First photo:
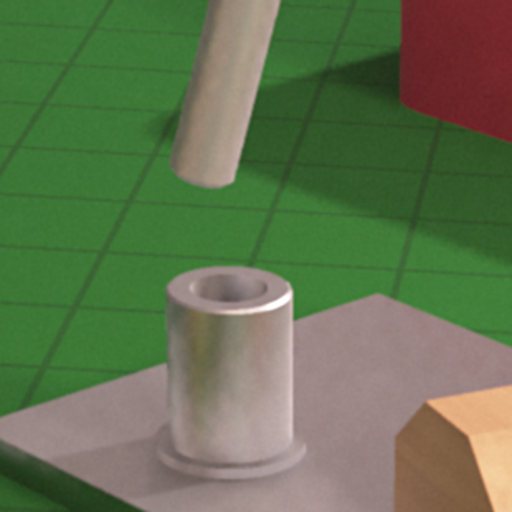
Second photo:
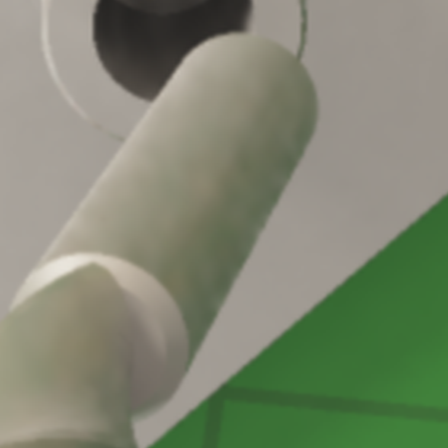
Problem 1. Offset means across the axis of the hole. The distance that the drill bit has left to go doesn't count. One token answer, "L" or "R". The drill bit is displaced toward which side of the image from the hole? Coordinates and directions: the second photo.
R
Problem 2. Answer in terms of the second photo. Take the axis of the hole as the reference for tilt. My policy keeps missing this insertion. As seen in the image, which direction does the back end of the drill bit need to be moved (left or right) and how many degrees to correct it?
Right, 14 degrees
